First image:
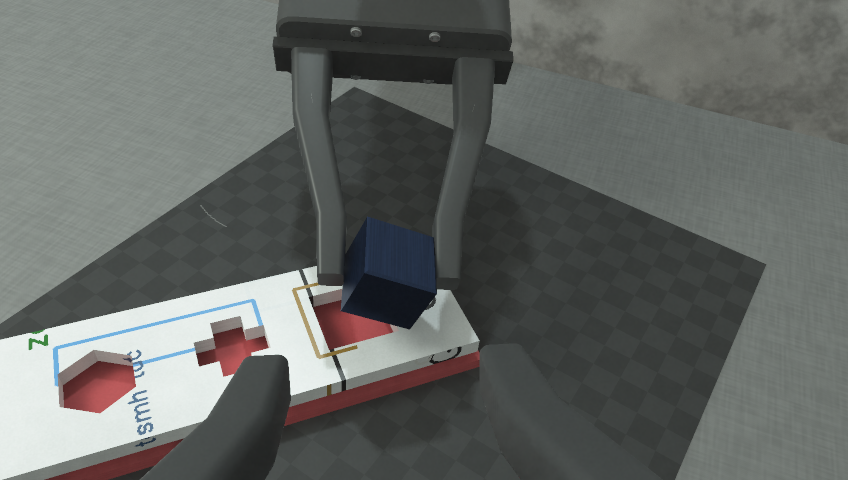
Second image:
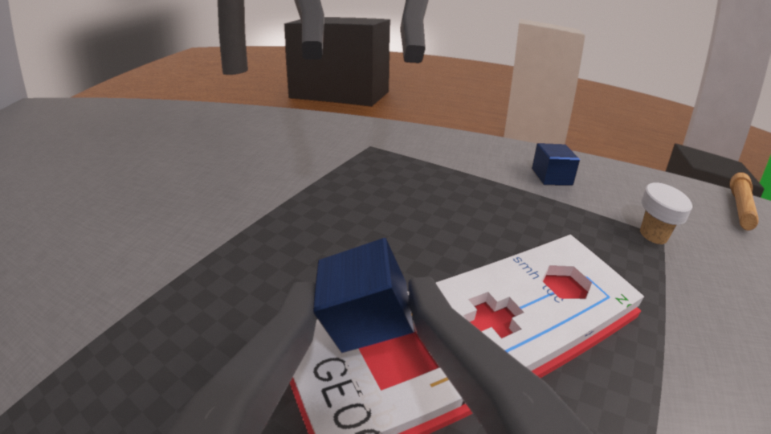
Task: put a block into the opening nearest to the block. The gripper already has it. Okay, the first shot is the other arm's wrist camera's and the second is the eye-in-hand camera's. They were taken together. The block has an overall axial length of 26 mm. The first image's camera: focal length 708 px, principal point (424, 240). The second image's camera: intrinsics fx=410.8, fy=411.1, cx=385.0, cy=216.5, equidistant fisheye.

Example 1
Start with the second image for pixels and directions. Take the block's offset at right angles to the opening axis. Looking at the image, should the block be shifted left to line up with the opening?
No
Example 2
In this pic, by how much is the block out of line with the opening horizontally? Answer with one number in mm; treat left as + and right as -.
+9.5 mm
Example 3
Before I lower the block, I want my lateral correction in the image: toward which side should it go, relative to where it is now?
The right.
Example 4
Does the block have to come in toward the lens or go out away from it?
in
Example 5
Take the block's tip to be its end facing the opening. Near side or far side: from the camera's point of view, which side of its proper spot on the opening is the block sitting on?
Far side
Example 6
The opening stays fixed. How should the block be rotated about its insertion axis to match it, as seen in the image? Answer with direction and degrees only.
counterclockwise 21 degrees
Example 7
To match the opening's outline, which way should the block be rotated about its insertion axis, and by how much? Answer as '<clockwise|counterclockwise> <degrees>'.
counterclockwise 21
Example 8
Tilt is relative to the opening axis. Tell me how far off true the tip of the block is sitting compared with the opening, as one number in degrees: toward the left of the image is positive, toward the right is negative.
-21°
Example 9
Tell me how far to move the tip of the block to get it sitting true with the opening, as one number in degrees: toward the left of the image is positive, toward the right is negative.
21°
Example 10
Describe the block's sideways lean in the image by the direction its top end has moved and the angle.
Left, 21°
